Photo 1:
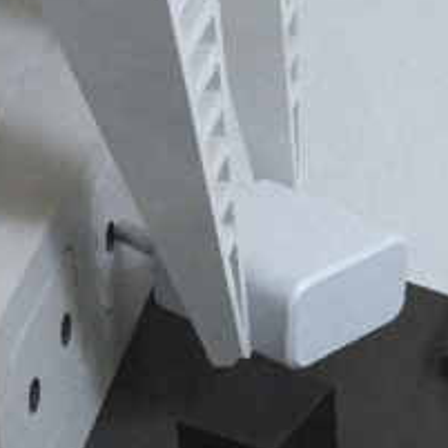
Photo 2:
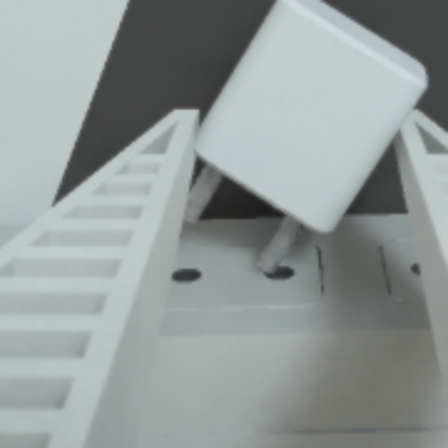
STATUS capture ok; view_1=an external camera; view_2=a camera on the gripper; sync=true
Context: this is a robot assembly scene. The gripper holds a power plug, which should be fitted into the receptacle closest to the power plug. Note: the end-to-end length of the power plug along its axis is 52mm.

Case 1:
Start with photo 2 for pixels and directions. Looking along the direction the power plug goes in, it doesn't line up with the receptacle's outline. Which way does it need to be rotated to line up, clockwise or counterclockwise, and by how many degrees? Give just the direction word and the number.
counterclockwise 8

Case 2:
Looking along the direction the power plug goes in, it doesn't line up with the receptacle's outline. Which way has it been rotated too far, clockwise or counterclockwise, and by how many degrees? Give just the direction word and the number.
clockwise 8

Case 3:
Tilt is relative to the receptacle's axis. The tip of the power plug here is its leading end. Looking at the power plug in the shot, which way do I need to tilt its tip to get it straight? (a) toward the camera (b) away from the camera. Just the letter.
a

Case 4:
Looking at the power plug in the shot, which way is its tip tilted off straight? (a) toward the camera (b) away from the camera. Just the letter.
b

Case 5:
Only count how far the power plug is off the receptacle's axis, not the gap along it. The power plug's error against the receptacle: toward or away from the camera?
Away

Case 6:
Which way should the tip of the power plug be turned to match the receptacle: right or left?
Right

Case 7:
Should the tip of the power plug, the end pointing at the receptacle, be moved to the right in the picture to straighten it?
Yes
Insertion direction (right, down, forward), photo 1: [-1.00, -0.06, -0.04]

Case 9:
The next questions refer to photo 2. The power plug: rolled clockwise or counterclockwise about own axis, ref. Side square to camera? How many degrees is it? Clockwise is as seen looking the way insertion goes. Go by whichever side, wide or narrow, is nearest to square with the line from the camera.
2 degrees counterclockwise

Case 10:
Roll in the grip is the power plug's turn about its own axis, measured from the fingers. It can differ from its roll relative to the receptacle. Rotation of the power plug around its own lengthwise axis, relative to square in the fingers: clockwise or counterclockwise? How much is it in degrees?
9 degrees clockwise

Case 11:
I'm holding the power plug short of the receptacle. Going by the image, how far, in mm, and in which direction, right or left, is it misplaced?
1.3 mm, left

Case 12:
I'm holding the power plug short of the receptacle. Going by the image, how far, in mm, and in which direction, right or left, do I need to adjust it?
1.3 mm, right
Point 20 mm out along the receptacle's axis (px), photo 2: (228, 180)
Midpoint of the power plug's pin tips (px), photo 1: (156, 214)
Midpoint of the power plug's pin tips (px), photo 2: (225, 242)
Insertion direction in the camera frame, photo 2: [0.03, 0.98, 0.18]
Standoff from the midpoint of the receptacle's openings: 6.2 mm
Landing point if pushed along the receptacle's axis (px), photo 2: (226, 271)
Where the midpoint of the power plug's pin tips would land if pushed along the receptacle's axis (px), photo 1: (125, 212)
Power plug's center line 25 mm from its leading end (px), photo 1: (248, 256)
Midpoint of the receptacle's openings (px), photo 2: (232, 274)
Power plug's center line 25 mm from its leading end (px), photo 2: (287, 143)
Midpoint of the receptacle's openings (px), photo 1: (123, 210)
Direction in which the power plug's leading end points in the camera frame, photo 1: [-0.84, -0.31, 0.44]
